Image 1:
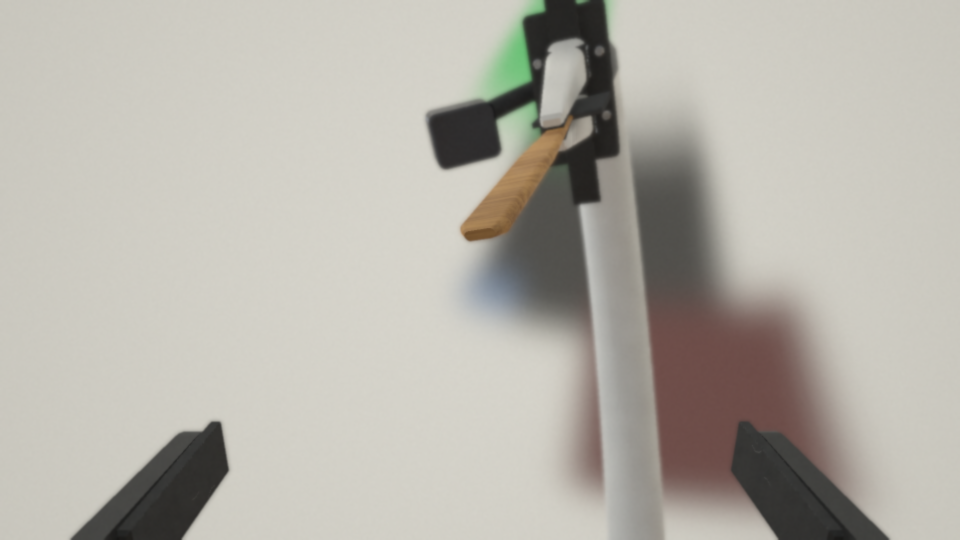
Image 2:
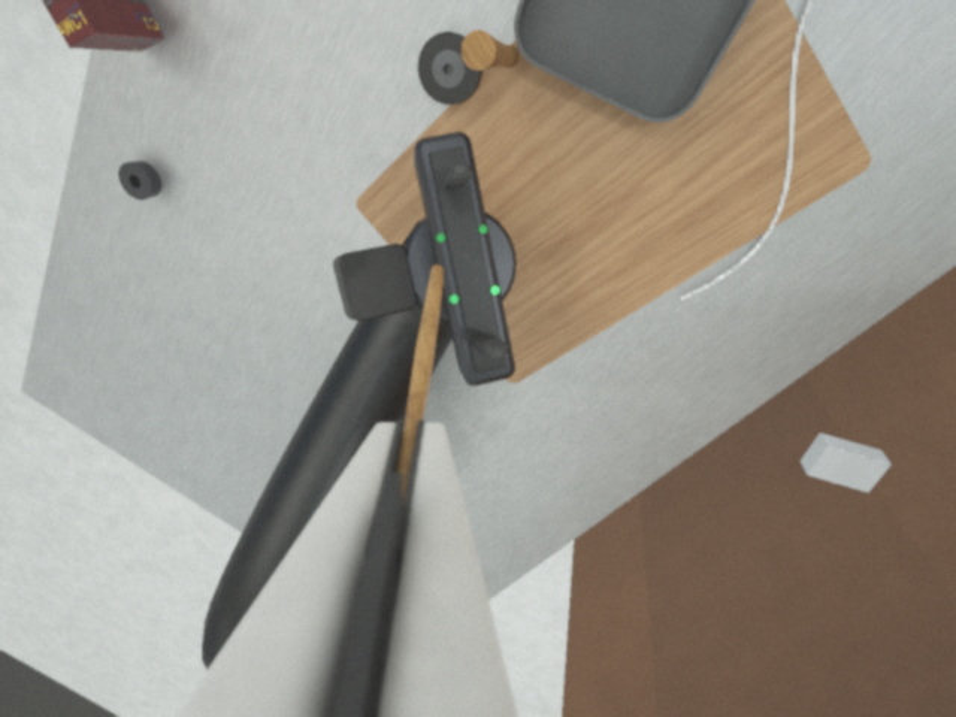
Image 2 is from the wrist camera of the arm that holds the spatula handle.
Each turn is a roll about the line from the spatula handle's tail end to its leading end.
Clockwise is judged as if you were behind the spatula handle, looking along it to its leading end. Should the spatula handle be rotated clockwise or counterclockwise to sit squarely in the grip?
counterclockwise
